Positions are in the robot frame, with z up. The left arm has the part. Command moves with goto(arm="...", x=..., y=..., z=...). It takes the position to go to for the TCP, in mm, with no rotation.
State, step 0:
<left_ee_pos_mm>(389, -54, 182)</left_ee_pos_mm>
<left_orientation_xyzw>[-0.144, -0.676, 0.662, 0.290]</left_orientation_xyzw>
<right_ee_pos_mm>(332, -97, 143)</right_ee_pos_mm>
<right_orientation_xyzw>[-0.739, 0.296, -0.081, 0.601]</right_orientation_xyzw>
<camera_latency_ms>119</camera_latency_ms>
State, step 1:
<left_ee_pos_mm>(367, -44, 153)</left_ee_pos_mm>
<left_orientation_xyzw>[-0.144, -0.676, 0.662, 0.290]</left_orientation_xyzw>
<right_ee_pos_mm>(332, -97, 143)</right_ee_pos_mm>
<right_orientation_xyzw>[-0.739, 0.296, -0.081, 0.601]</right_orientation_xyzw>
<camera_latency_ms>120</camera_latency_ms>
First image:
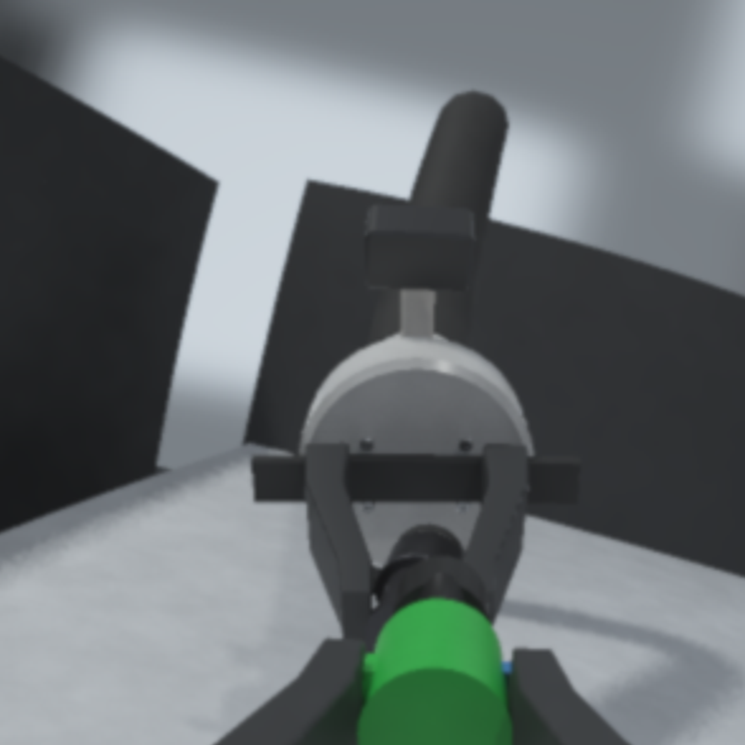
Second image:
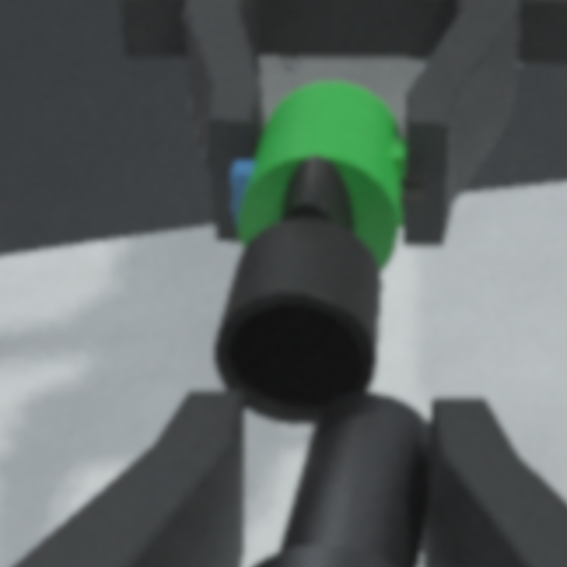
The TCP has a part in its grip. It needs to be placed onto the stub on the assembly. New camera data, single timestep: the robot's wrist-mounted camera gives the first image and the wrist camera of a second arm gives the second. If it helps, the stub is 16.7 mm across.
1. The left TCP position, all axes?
(367, -44, 153)
